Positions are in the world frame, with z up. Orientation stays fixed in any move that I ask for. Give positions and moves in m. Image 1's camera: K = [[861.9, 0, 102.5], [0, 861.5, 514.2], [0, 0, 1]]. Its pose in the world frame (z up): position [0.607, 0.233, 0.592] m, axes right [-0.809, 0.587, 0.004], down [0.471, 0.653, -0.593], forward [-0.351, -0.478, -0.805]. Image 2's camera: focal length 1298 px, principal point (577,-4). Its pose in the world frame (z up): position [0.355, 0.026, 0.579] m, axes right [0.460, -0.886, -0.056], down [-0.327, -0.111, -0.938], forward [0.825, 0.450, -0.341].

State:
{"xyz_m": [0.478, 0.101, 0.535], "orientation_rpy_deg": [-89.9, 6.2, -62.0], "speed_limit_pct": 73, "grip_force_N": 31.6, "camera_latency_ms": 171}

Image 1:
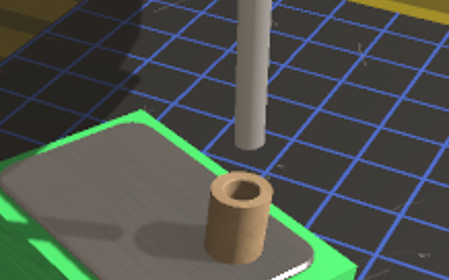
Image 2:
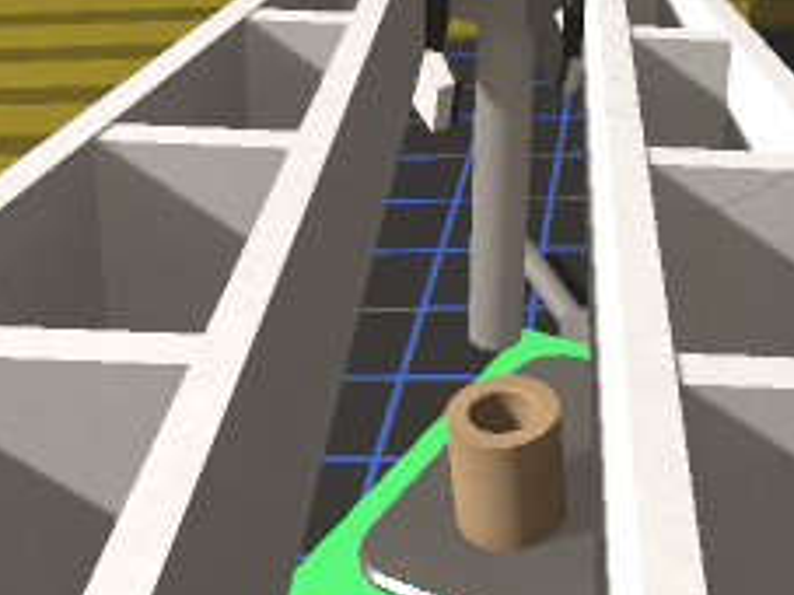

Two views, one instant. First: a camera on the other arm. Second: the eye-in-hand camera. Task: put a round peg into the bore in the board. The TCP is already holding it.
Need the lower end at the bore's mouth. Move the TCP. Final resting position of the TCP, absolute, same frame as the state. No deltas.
[0.478, 0.101, 0.524]
